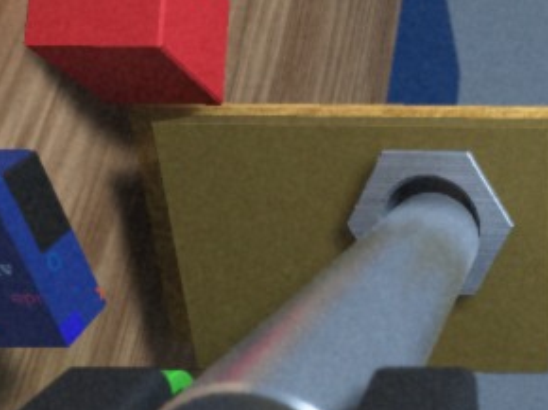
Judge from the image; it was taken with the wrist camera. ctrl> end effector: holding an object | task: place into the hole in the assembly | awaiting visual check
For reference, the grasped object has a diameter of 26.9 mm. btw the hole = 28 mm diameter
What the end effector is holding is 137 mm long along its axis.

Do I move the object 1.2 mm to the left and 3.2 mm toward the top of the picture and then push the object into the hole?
Yes. It's already straight, so go ahead.
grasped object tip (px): x=433, y=238
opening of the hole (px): x=429, y=226
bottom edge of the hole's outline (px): x=432, y=271
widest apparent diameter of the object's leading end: 94 px
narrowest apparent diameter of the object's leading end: 87 px
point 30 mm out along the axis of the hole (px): x=407, y=250
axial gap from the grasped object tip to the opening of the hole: 1.9 mm
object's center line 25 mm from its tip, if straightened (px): x=415, y=259
